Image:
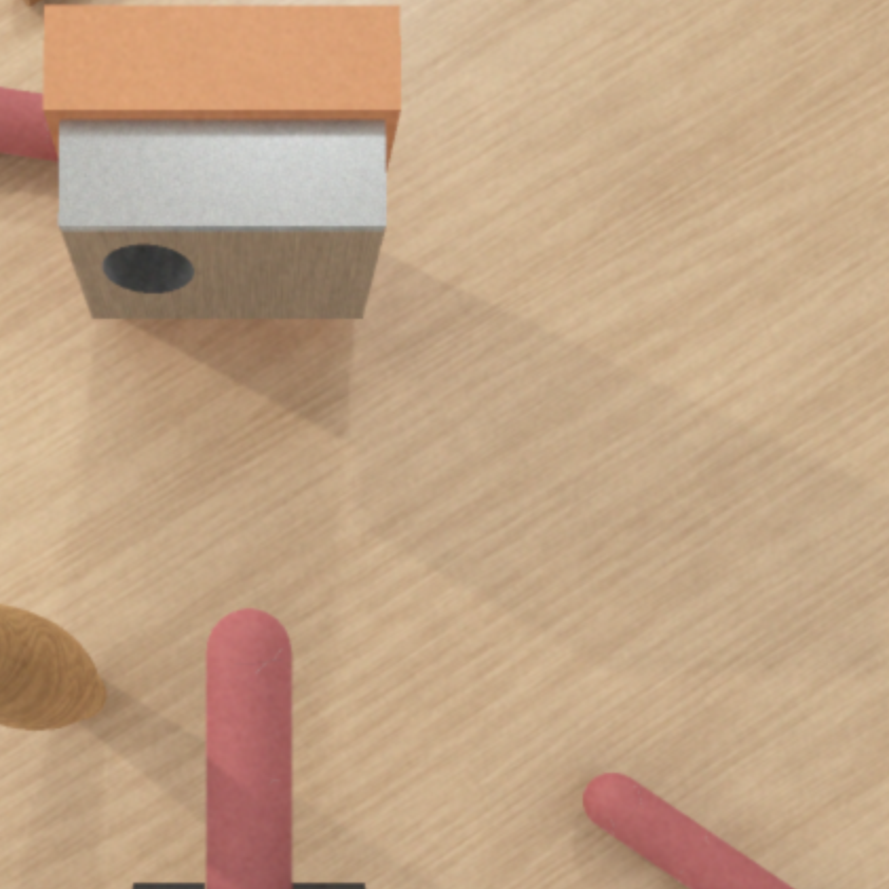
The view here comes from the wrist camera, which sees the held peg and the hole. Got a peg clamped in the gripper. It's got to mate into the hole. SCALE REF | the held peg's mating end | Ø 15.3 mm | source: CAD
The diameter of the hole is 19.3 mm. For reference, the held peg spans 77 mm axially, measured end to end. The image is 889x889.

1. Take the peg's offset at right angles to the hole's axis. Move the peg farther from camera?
Yes

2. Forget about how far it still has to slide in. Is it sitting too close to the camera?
Yes

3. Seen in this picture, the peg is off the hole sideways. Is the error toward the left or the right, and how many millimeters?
Toward the right, 20 mm
